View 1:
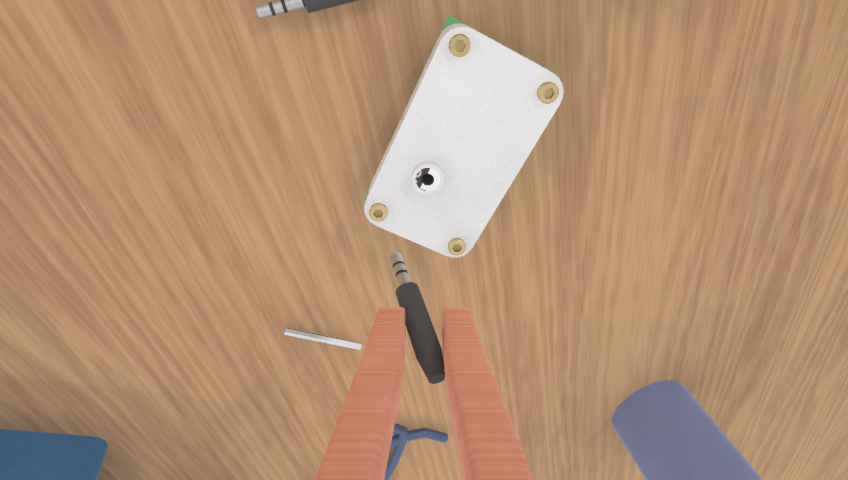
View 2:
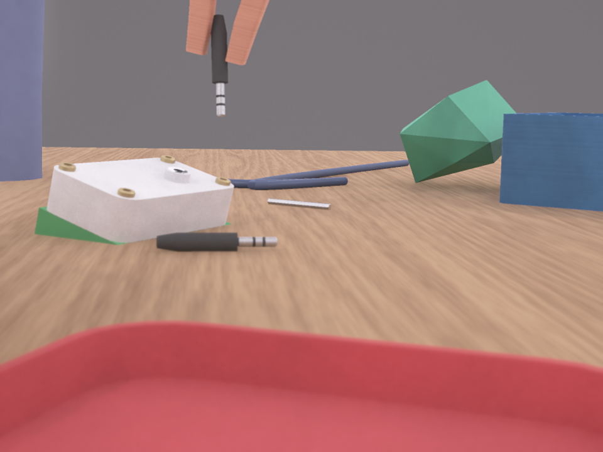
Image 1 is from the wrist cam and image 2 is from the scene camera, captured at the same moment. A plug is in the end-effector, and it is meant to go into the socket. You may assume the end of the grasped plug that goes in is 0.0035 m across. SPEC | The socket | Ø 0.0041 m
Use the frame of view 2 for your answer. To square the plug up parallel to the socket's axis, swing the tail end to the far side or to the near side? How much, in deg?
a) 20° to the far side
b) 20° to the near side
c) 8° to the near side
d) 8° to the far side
b

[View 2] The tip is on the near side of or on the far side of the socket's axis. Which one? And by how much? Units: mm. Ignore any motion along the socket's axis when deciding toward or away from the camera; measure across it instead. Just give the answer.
13 mm to the far side

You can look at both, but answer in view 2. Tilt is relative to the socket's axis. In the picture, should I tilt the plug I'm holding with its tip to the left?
Yes

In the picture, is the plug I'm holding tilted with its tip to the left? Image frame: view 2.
No
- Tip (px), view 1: (394, 255)
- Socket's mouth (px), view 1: (427, 179)
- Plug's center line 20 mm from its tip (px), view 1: (412, 307)
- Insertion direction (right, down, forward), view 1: [0.00, -0.46, 0.89]
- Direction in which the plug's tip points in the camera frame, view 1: [-0.28, -0.67, 0.68]
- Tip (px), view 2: (221, 116)
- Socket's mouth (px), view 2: (178, 170)
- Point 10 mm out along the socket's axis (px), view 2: (183, 146)
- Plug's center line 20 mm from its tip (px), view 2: (219, 68)
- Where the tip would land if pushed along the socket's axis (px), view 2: (209, 169)
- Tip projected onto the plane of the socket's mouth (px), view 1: (398, 221)

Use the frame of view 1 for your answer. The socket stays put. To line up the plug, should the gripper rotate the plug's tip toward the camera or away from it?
Rotate the tip 16° away from the camera.

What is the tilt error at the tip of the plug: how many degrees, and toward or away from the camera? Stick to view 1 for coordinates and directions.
16° toward the camera

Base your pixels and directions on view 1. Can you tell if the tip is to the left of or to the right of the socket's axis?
Left

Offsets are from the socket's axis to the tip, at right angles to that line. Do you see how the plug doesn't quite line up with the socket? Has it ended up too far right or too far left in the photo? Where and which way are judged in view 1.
It's ended up too far left.
